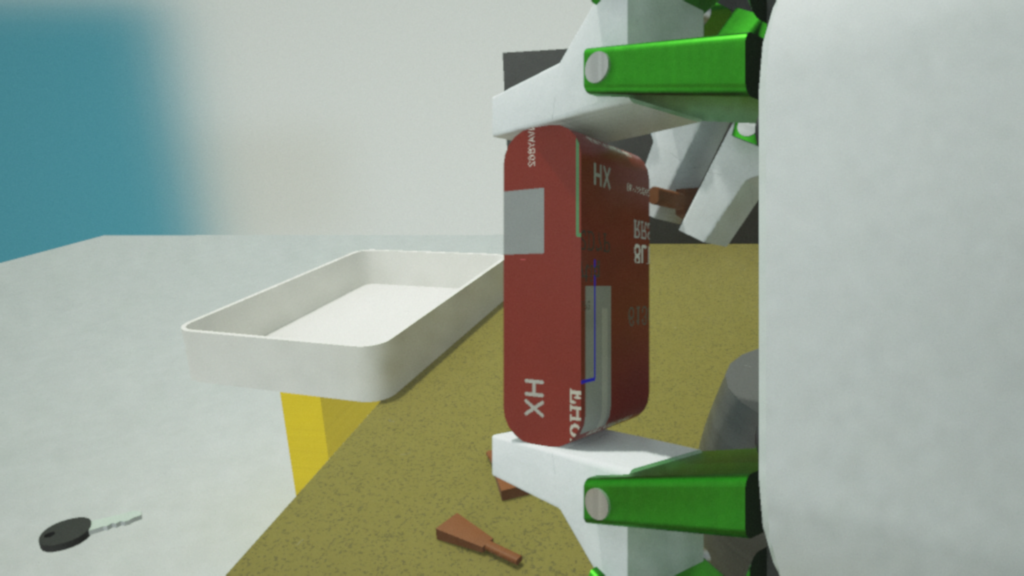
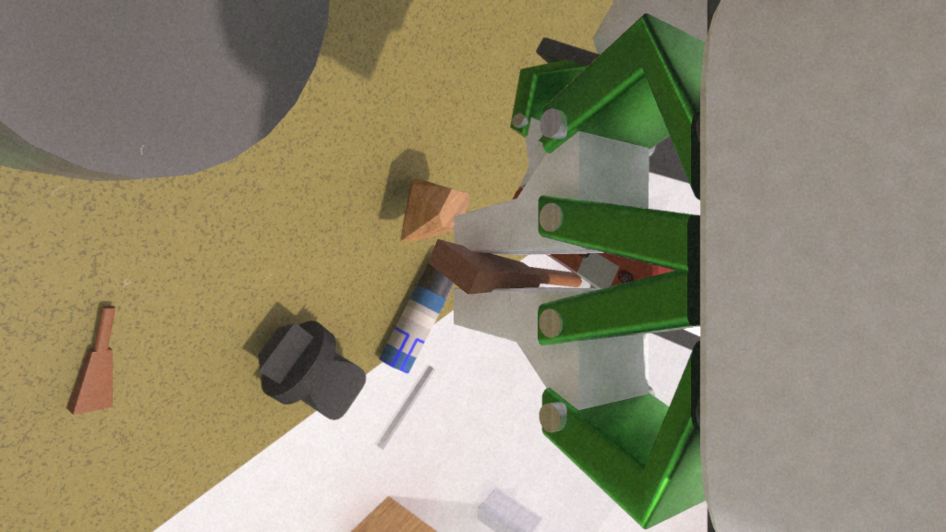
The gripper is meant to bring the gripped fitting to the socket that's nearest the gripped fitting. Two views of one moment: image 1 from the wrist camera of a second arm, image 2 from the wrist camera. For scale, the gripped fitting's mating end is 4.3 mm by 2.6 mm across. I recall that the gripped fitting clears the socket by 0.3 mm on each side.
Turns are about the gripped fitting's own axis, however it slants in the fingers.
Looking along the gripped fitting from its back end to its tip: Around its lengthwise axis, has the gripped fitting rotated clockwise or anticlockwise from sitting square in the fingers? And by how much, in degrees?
clockwise, 27 deg
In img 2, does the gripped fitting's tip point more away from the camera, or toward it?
away
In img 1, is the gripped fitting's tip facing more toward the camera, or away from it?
toward
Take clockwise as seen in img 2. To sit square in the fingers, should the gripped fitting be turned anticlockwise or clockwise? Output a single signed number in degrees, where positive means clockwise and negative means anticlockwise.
-27
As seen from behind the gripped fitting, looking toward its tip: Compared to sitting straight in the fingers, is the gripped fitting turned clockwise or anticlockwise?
clockwise
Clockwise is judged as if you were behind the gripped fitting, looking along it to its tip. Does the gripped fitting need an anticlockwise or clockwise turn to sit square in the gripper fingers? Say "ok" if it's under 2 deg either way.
anticlockwise
